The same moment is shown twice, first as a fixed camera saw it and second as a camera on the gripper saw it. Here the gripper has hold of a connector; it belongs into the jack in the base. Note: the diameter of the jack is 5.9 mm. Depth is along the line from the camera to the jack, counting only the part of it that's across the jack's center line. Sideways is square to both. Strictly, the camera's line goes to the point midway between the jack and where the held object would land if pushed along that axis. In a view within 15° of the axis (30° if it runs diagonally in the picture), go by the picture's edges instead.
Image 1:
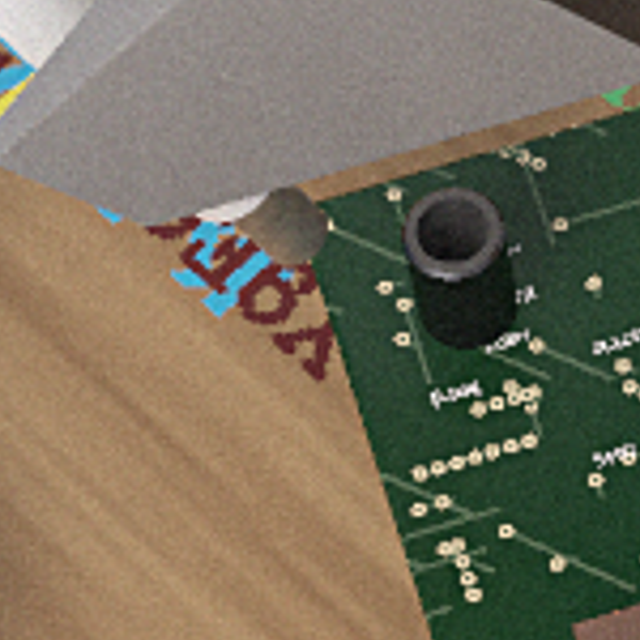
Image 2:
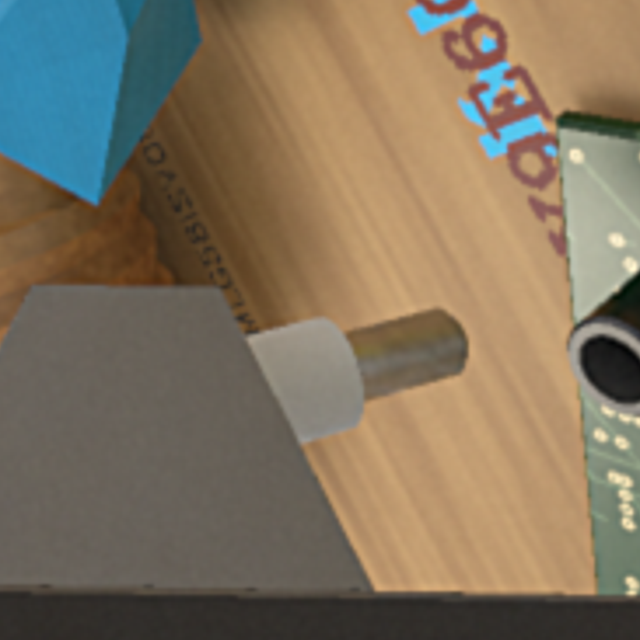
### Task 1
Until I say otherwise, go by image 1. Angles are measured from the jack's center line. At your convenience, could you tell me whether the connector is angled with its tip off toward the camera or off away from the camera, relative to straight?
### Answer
Toward

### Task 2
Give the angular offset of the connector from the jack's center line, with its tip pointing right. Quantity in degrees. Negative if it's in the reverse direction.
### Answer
21

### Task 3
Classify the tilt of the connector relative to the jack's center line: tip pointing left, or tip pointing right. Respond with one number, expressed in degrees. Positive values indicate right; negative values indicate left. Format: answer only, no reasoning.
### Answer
21

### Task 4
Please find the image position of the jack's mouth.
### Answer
x=453, y=230

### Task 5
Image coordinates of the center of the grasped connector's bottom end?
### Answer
x=302, y=240

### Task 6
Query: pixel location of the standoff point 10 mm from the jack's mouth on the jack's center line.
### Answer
x=439, y=164

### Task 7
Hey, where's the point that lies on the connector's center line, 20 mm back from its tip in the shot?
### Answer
x=169, y=113

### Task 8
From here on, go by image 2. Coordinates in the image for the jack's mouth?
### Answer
x=614, y=369

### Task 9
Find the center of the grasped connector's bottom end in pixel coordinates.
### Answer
x=454, y=339

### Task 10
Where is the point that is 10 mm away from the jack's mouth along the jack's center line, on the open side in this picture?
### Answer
x=543, y=437

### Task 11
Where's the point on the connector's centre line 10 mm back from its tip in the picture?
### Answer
x=345, y=369

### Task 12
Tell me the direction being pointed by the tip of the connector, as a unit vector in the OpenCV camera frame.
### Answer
[0.93, -0.16, 0.33]

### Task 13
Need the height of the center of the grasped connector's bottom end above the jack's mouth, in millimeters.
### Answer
4

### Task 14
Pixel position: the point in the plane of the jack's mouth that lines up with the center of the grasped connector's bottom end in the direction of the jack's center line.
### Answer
x=480, y=318

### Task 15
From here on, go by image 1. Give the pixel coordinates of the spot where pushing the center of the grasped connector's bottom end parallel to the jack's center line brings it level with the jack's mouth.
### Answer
x=309, y=263

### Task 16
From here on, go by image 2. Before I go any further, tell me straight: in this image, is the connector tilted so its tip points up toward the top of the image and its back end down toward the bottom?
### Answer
No

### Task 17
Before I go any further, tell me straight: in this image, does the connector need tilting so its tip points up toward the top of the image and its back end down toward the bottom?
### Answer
Yes

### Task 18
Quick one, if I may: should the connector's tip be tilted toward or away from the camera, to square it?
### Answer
Away

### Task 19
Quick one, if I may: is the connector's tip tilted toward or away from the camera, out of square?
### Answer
Toward
